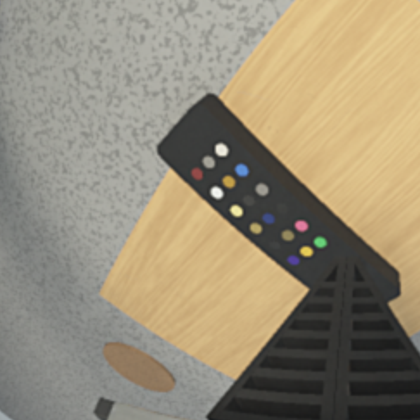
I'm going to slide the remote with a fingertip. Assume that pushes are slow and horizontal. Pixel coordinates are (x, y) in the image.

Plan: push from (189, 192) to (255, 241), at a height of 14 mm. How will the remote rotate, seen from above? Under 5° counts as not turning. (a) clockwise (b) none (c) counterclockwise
b
